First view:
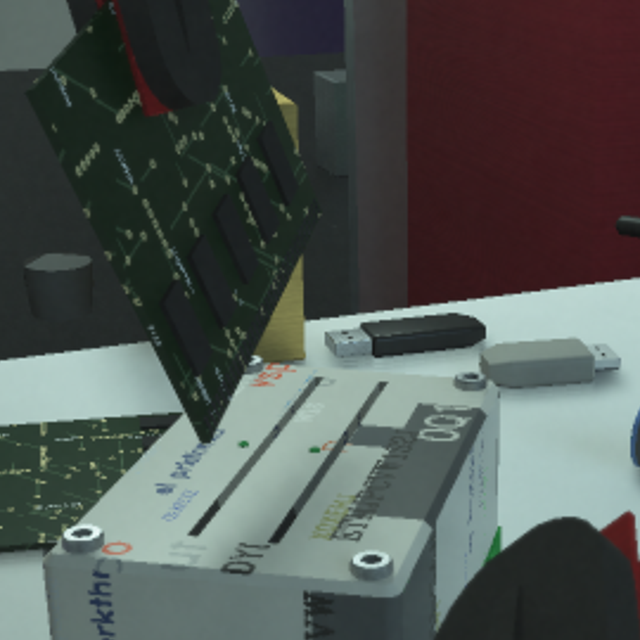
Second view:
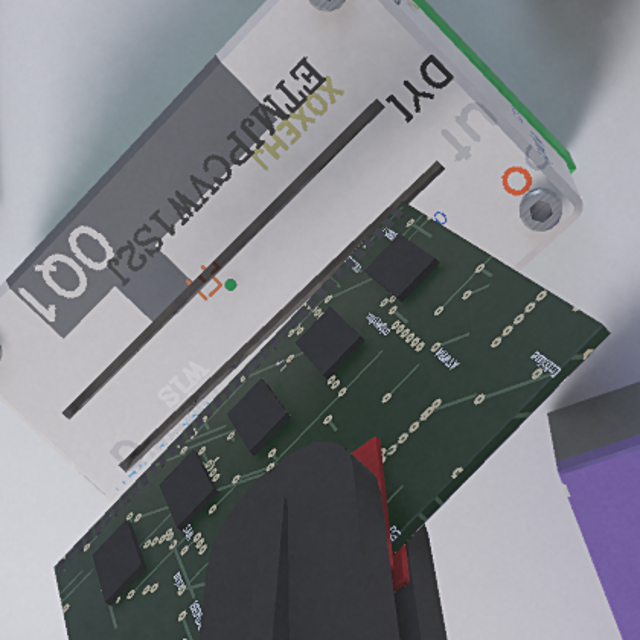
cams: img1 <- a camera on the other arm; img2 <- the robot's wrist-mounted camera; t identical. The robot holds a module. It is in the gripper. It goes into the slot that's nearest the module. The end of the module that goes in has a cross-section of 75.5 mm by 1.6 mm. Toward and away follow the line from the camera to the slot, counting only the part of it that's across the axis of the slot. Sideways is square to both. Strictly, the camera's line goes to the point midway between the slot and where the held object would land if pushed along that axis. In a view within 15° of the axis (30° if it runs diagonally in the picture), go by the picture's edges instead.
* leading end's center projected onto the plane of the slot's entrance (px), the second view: (251, 340)
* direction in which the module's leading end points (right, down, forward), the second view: [-0.25, -0.33, 0.91]
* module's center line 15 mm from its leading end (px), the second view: (252, 425)
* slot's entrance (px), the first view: (263, 446)
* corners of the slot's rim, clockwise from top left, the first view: (313, 378), (322, 379), (200, 533), (189, 532)
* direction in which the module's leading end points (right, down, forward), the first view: [0.28, 0.78, 0.56]
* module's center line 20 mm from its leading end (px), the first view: (225, 220)
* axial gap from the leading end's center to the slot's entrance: 23.5 mm
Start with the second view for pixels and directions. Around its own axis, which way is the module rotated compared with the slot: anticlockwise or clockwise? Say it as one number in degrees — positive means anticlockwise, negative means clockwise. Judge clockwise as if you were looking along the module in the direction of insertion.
-1
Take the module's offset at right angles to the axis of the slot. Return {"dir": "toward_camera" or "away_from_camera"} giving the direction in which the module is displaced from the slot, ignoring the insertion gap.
{"dir": "away_from_camera"}
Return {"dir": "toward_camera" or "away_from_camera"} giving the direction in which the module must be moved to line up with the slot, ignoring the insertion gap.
{"dir": "toward_camera"}
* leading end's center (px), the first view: (268, 317)
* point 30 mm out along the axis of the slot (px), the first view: (256, 288)
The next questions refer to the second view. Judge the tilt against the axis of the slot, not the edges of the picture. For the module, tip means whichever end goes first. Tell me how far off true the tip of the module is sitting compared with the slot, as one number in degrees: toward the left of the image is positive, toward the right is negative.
20°
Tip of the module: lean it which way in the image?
Right
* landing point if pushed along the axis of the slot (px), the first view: (273, 438)
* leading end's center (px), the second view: (229, 389)
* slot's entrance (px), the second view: (272, 325)
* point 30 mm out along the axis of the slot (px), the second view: (245, 387)
